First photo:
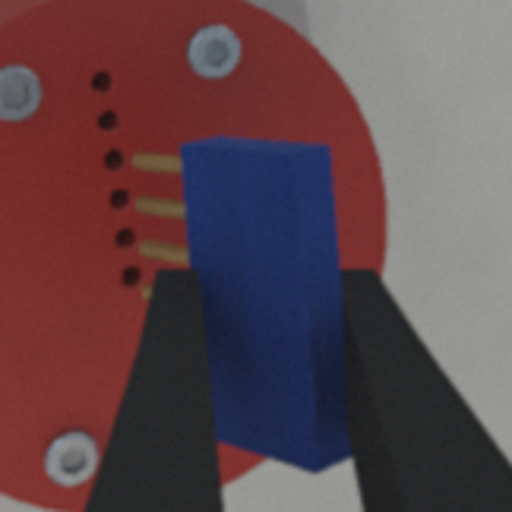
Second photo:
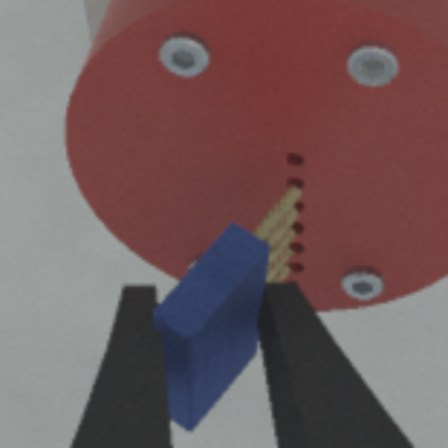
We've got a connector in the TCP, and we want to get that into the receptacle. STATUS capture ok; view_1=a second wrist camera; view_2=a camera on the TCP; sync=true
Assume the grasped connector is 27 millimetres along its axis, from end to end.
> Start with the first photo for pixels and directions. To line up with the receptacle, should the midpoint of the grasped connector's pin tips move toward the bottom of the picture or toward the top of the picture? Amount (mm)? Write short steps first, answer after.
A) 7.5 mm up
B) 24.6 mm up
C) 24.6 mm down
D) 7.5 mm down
Leading end at [146, 269], receptacle at [117, 180]
Gap along the axis ≈ 11.2 mm
Pushed straight in, it lands at [121, 238]
Its miss has a component of 58.5 px toward the bottom of the picture
Scale that way ≈ 7.82 px/mm
Offset = 58.5 / 7.82 = 7.5 mm
Final answer: A
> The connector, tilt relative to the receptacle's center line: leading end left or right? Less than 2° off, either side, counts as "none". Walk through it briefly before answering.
Leading end at [146, 269]
20 mm back along its center line: [272, 295]
If it were straight, that would be at [201, 338]
The difference has a component of 78.0 px right
At about 9.14 px/mm, that's 78.0 / 9.14 = 8.5 mm
Its back end leans asin(8.5 / 20) = 25° that way, so its leading end points left
Final answer: left
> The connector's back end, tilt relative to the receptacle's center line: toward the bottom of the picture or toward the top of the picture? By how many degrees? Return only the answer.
8° up
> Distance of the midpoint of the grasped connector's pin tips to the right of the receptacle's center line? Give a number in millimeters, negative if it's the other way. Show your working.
Leading end at [146, 269], receptacle at [117, 180]
Gap along the axis ≈ 11.2 mm
Pushed straight in, it lands at [121, 238]
Its miss has a component of 4.3 px right
Scale that way ≈ 7.72 px/mm
Offset = 4.3 / 7.72 = 0.6 mm
Final answer: 0.6
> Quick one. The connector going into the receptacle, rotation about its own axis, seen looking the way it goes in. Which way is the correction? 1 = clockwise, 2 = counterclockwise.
2
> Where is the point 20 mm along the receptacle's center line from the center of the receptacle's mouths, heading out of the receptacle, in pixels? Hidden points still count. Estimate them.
[164, 231]
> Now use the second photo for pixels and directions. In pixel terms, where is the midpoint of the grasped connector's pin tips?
[288, 241]
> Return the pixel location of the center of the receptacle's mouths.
[295, 218]
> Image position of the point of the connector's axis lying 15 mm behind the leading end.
[227, 315]
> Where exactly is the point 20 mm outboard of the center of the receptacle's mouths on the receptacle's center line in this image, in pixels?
[277, 320]
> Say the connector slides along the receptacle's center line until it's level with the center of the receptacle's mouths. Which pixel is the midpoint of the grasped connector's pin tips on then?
[298, 185]
